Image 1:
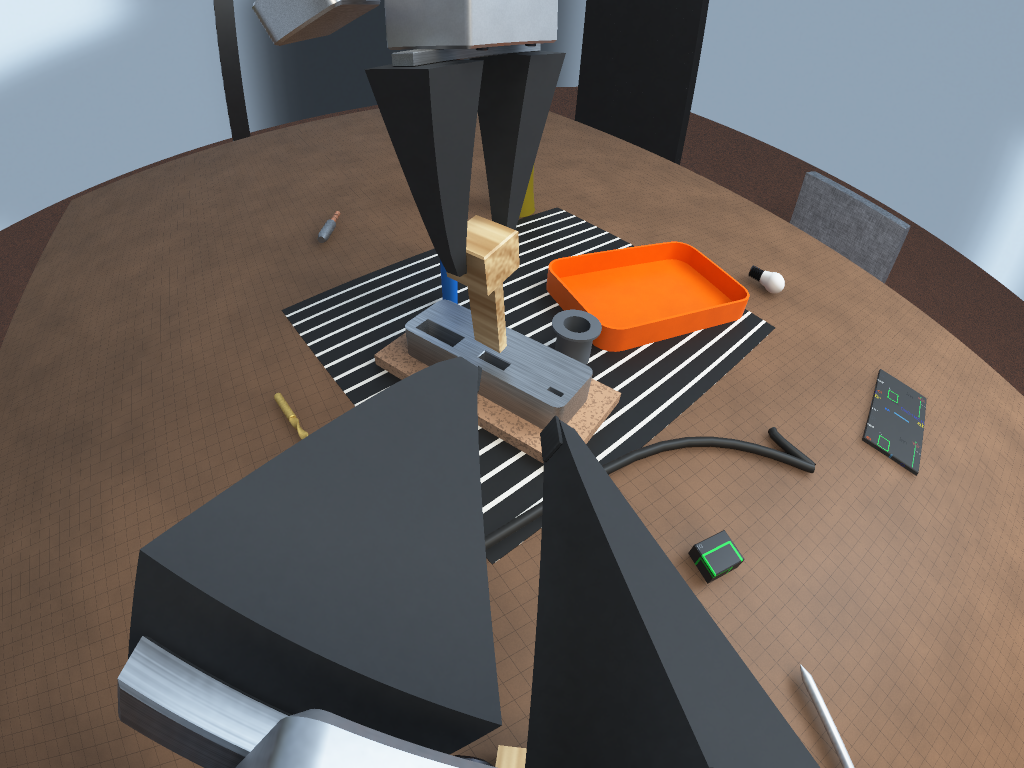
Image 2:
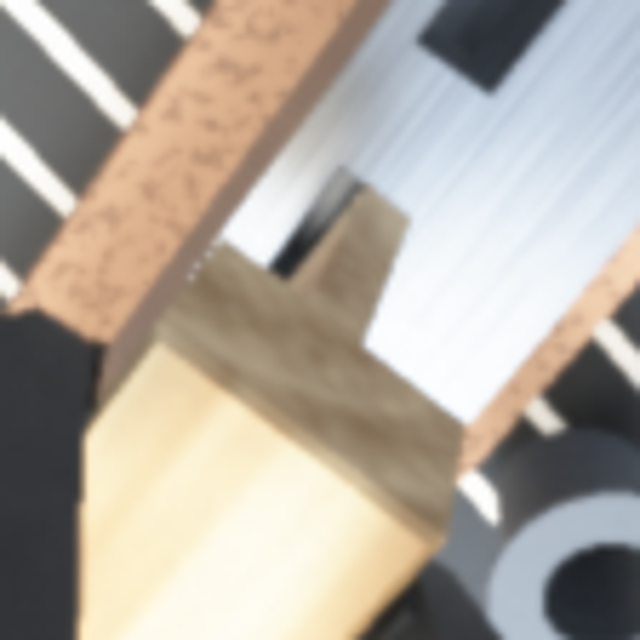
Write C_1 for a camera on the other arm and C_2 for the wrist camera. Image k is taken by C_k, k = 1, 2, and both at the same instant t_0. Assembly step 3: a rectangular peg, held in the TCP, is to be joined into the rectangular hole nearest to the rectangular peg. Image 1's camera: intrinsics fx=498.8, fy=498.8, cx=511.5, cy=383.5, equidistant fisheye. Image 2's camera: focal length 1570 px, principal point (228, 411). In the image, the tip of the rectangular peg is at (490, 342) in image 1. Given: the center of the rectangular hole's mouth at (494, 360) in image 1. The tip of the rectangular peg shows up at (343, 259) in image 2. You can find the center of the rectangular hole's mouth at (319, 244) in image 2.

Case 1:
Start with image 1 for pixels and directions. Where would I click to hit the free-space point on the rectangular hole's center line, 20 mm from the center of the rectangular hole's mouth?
(494, 335)

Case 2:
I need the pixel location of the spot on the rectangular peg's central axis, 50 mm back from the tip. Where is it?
(484, 284)

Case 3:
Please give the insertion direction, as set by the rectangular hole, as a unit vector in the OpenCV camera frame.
[-0.05, 0.72, 0.70]

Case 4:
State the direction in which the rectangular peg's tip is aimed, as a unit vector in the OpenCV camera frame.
[0.03, 0.59, 0.81]

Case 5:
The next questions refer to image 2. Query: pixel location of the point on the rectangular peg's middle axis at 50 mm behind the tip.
(274, 400)

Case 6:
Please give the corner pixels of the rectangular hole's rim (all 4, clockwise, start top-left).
(340, 171), (385, 201), (298, 315), (254, 286)

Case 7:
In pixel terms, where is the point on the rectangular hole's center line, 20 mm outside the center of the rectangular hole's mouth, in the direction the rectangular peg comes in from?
(322, 301)

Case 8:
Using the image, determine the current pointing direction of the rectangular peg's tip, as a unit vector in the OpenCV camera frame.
[0.20, -0.37, 0.91]

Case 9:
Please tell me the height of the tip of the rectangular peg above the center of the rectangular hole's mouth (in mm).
12.1 mm

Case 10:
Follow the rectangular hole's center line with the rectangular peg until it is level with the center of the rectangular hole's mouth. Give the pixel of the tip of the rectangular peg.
(340, 227)

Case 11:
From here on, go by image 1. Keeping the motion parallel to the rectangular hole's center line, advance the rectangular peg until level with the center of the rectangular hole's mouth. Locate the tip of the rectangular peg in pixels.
(490, 357)

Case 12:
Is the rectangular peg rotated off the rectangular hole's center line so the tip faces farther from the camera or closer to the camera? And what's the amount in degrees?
Farther, 10.0°

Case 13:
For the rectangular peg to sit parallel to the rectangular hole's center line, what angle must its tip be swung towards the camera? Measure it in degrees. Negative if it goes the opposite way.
+10.0

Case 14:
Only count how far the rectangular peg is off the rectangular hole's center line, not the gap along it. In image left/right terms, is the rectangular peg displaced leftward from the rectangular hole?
Yes

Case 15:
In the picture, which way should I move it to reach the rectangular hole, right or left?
right

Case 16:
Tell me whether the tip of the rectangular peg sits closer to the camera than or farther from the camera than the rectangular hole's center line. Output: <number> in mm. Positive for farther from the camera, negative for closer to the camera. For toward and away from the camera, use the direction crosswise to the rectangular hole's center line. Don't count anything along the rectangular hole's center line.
+2.9

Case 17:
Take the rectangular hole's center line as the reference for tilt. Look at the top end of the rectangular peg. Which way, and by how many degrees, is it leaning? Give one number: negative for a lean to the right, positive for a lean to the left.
+4.7°

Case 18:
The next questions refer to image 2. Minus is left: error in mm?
3.0 mm
